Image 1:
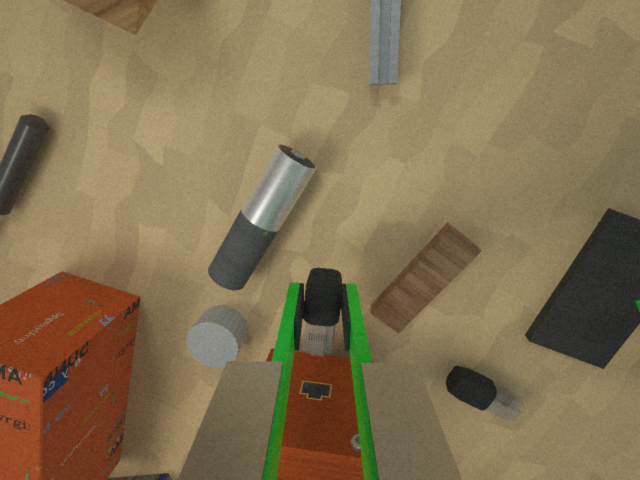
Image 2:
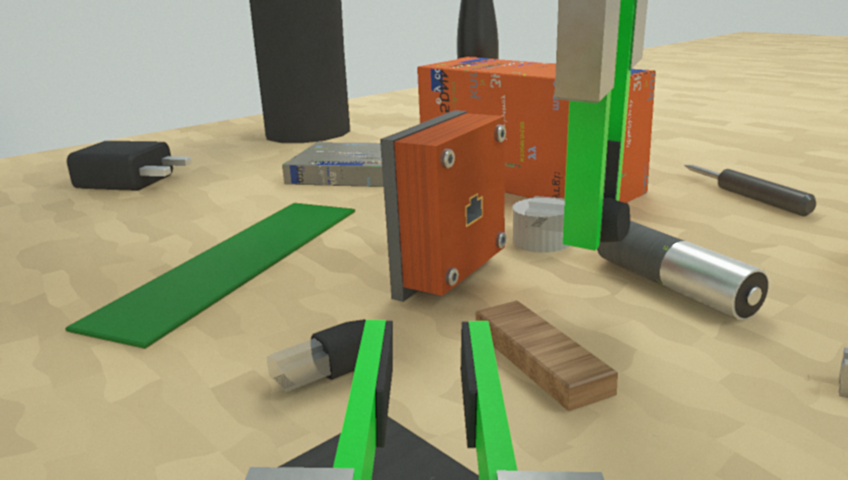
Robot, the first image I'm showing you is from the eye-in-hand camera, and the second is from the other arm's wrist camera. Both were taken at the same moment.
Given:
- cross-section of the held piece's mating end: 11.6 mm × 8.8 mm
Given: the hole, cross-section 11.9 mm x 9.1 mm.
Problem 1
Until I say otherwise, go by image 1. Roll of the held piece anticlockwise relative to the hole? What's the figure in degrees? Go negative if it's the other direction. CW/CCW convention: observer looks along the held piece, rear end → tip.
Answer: 6
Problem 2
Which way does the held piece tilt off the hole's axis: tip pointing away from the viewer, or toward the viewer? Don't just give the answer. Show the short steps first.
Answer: If it were straight, the held piece would be seen about 54° from end-on
It's seen about 50° from end-on
Its rear end leans 54 - 50 = 4° toward the viewer, so its tip points away from the viewer
Answer: Away
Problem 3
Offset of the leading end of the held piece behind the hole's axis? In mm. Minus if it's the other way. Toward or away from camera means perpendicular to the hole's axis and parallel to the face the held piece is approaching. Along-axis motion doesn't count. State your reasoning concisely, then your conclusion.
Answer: Image 1: tip at [317, 346], hole at [315, 388]
Image 2: tip at [532, 212], hole at [474, 211]
Let g be the gap along the axis, d the offset away from image 1's camera, and s the offset to the right in image 1
s ≈ -0.5 mm
In image 1 it looks 15.8 mm out along the axis: 0.75 g + 0.66 d = 15.8
In image 2 it looks -2.6 mm across the axis (down is positive): 0.89 d + 0.45 s = -2.6
Solving: g = 23.4 mm, d = -2.7 mm
Answer: -2.7
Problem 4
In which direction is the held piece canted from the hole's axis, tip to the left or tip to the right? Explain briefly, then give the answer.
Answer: Tip at [317, 346]
30 mm back along its center line: [324, 282]
If it were straight, that would be at [321, 279]
The difference has a component of 3.8 px to the right
At about 2.68 px/mm, that's 3.8 / 2.68 = 1.4 mm
Its rear end leans asin(1.4 / 30) = 3° that way, so its tip points to the left
Answer: Left
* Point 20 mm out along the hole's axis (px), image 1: [318, 350]
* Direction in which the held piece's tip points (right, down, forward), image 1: [-0.10, 0.91, 0.41]
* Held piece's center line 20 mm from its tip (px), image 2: [586, 218]
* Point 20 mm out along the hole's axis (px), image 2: [523, 218]
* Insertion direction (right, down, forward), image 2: [-0.85, -0.15, 0.51]
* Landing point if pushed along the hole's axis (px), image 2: [474, 204]
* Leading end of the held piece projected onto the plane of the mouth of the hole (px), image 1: [314, 393]
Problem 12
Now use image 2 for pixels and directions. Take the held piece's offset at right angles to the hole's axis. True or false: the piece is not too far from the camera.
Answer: True
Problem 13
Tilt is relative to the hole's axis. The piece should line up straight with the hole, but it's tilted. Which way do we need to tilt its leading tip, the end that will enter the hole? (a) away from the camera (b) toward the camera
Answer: b
